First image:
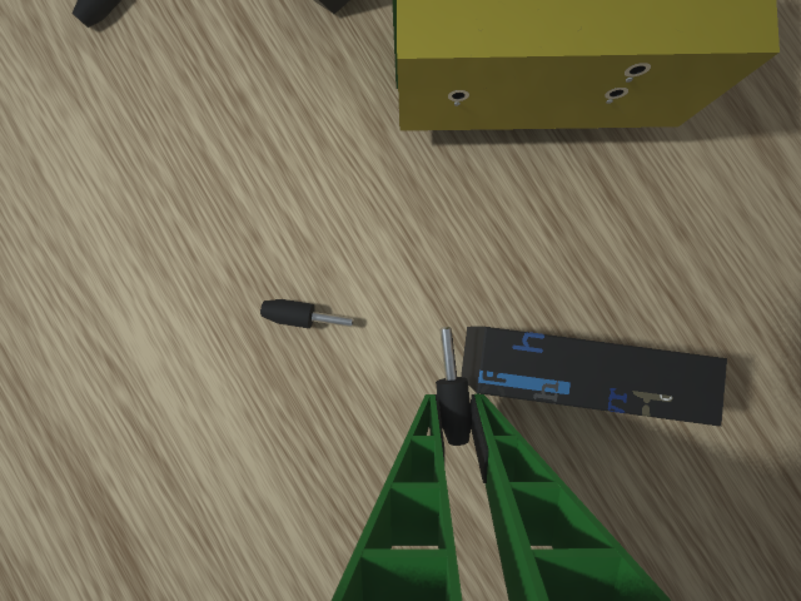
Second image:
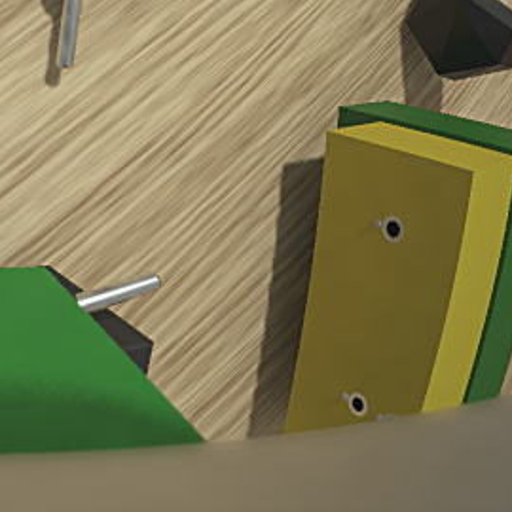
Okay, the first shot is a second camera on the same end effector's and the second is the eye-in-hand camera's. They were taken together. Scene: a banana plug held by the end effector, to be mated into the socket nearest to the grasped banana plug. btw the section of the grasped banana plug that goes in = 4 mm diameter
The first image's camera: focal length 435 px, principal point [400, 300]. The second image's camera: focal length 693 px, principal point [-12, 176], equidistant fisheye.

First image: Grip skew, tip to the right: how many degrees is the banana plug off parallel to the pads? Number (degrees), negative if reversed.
-6
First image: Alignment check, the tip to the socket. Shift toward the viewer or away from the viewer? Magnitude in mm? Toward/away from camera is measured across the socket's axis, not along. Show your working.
The first image: tip at [445, 326], socket at [458, 95]
The second image: tip at [156, 280], socket at [393, 229]
Let g be the gap along the axis, d the offset away from the first image's camera, and s the offset to the right in the first image
s ≈ -5.6 mm
In the first image it looks 69.1 mm out along the axis: 0.88 g + 0.47 d + 0.01 s = 69.1
In the second image it looks -4.7 mm across the axis (down is positive): -0.44 d + 0.9 s = -4.7
Solving: g = 79.0 mm, d = -0.8 mm
Answer: 0.8 mm away
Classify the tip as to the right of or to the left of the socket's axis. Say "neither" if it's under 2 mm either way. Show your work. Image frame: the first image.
Tip at [445, 326], socket at [458, 95]
Gap along the axis ≈ 79.1 mm
Pushed straight in, it lands at [441, 95]
Its miss has a component of 16.6 px to the left
Scale that way ≈ 2.94 px/mm
Offset = 16.6 / 2.94 = 5.6 mm
Answer: Left
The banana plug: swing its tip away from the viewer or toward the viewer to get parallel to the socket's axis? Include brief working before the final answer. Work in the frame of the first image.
Tip at [445, 326]
30 mm back along its center line: [455, 416]
If it were straight, that would be at [446, 418]
The difference has a component of 1.8 px away from the viewer
At about 0.63 px/mm, that's 1.8 / 0.63 = 2.9 mm
Its rear end leans asin(2.9 / 30) = 6° that way, so its tip points toward the viewer
Answer: Away
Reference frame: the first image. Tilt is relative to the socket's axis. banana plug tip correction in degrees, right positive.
6
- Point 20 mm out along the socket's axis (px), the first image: [459, 152]
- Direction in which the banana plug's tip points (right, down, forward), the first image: [-0.12, -0.99, -0.02]
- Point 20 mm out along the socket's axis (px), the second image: [347, 245]
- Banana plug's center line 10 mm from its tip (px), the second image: [109, 295]
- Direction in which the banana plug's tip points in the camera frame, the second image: [0.94, -0.22, 0.27]
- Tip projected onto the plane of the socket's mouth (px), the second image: [396, 208]
